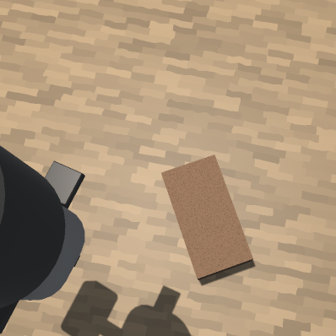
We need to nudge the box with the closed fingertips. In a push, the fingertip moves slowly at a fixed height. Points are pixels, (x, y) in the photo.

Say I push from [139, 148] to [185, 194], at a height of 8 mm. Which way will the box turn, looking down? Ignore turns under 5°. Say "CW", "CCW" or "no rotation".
no rotation
